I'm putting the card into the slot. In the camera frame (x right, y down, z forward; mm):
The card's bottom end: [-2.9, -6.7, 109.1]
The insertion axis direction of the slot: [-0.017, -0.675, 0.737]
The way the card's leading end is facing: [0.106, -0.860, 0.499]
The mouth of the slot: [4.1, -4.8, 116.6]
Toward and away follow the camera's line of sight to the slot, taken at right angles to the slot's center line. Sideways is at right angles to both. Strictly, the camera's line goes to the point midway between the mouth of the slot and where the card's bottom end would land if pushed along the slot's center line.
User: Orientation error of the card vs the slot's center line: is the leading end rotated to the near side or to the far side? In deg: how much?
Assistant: 17° to the near side
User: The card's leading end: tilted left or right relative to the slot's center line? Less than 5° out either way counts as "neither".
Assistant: Right
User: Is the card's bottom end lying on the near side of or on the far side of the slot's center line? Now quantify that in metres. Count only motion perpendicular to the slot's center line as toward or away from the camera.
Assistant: 0.007 m to the near side
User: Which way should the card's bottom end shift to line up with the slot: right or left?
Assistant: Right
